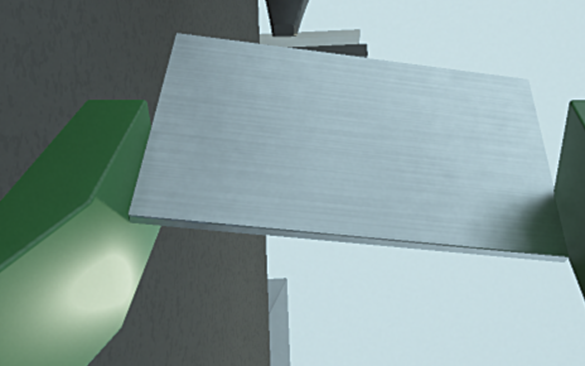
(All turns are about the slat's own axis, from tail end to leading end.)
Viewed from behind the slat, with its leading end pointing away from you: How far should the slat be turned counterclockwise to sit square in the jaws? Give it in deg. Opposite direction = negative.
+11

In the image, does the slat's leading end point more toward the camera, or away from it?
Away
